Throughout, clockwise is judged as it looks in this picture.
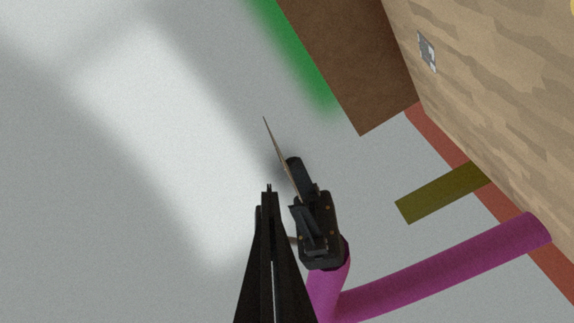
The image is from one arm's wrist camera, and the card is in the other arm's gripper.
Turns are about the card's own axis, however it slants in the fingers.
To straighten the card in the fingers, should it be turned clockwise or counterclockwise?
Clockwise
